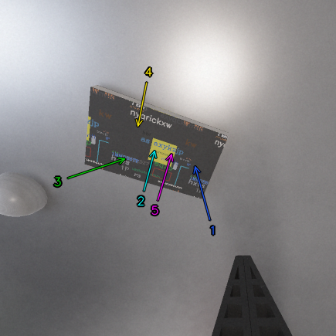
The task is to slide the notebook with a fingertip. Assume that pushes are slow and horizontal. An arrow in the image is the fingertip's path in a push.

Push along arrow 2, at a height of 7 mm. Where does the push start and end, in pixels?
From [143, 190] to [154, 151]

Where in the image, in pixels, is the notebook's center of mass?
[155, 148]

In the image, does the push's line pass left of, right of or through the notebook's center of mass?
Through it

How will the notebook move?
It slides along with almost no turn.
